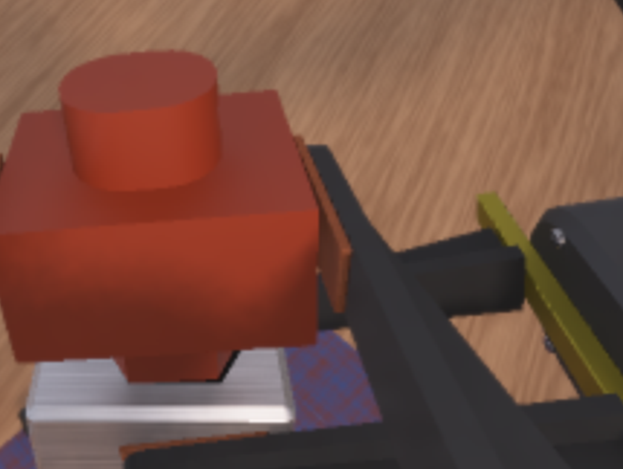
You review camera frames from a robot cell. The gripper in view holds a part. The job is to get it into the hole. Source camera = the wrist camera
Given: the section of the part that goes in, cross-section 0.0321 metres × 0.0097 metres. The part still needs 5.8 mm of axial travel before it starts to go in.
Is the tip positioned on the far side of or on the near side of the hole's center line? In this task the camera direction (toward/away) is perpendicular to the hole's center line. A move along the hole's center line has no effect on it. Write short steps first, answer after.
Tip at (173, 366), hole at (174, 363)
Gap along the axis ≈ 5.8 mm
Pushed straight in, it lands at (174, 382)
Its miss has a component of 19.5 px to the near side
Scale that way ≈ 3.27 px/mm
Offset = 19.5 / 3.27 = 6.0 mm
Final answer: Near side
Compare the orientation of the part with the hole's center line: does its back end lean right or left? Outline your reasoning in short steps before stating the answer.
Tip at (173, 366)
50 mm back along its center line: (151, 196)
If it were straight, that would be at (164, 196)
The difference has a component of 13.0 px left
At about 4.87 px/mm, that's 13.0 / 4.87 = 2.7 mm
Its back end leans asin(2.7 / 50) = 3° that way, so its tip points right
Final answer: Left
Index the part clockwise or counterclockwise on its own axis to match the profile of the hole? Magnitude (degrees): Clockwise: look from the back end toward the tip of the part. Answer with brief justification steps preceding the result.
Across its tip, its midline runs from (112, 369) to (234, 362)
Matched to the hole, that would run from (112, 368) to (234, 363)
So it's rolled about 1° counterclockwise
Final answer: 1 deg clockwise
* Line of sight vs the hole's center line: 41 deg
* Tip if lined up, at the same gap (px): (173, 346)
